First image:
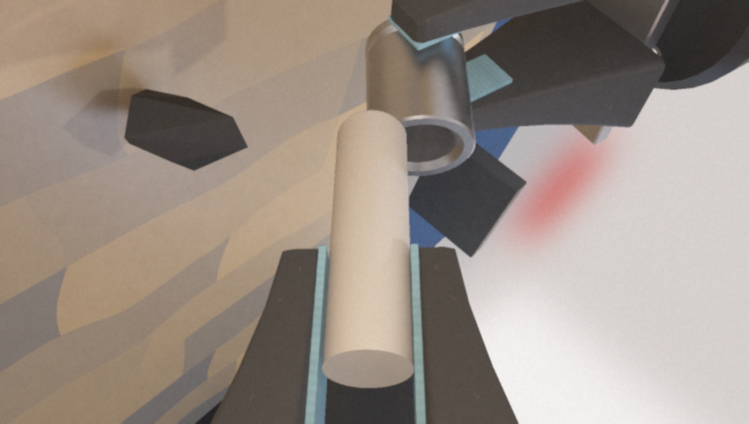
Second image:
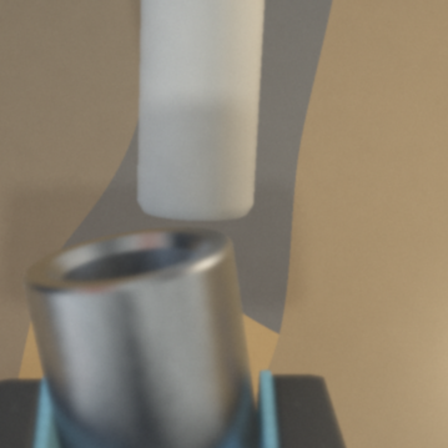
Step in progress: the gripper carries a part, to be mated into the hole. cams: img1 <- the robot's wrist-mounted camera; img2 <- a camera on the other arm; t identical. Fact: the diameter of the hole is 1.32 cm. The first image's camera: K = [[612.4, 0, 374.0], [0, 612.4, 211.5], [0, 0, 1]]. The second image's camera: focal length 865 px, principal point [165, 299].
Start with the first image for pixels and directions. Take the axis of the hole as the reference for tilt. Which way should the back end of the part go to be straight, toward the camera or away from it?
Away from the camera, by 11°.
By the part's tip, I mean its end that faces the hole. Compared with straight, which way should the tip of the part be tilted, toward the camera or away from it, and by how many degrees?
Toward the camera, 11°
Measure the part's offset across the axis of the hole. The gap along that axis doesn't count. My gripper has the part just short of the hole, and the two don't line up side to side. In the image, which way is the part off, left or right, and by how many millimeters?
Left, 8.8 mm
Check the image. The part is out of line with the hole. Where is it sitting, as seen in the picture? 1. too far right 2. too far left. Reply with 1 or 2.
2
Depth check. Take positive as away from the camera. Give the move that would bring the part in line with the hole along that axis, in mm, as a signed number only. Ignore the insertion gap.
+7.8
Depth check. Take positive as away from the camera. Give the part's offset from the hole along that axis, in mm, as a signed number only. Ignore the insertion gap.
-7.8
